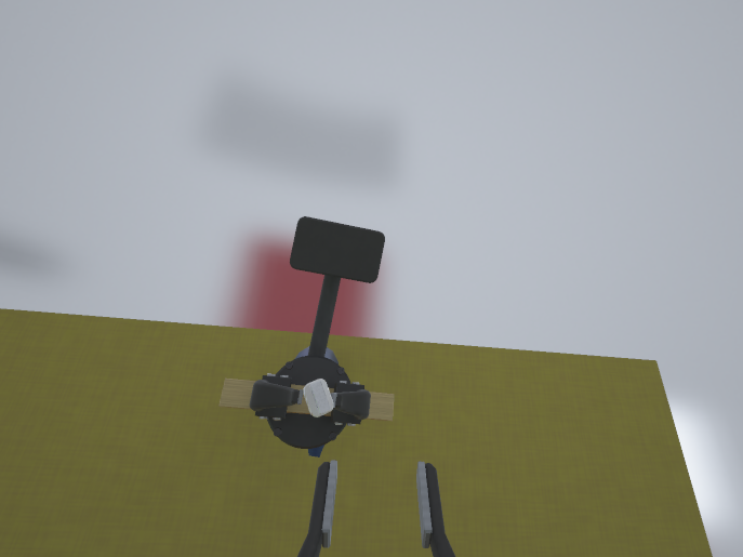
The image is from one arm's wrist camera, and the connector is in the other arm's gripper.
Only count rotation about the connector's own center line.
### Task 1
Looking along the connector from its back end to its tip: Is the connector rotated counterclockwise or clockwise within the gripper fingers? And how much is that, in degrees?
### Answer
clockwise, 28.3°

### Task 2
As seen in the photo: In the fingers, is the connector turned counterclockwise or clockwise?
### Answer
counterclockwise

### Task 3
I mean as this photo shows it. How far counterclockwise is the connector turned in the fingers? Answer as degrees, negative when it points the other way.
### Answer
28.3

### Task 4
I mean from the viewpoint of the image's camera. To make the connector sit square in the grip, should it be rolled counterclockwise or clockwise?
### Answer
clockwise
